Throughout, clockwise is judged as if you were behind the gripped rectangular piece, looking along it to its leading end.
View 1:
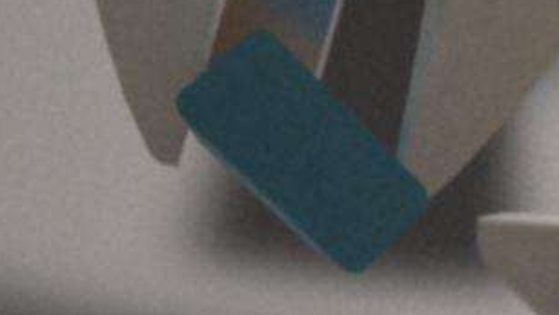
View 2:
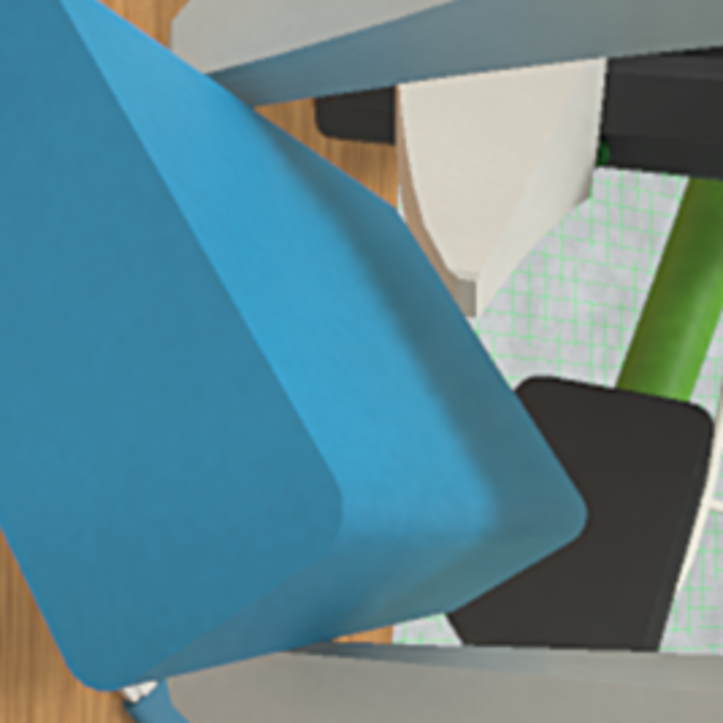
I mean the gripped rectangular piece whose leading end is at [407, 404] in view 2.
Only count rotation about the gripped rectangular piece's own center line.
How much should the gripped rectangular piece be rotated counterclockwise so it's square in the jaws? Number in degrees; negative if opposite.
-31.7
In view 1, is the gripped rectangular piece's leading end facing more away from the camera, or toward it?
Toward
